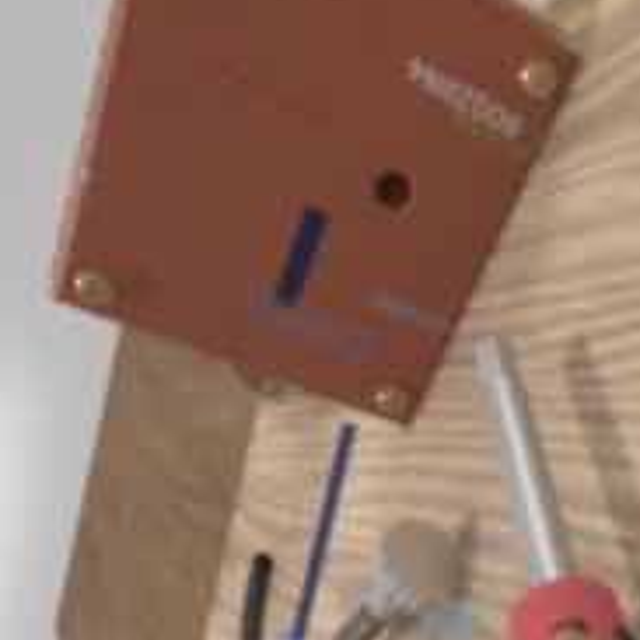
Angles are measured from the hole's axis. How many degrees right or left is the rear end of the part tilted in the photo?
3° left.
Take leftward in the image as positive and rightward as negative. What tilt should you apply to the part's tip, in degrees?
3°
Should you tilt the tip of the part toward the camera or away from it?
away
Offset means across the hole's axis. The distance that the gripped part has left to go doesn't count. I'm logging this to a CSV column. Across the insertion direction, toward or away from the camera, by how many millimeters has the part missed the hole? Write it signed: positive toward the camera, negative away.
-5.2
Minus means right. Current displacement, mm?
-6.7 mm
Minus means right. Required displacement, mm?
6.7 mm
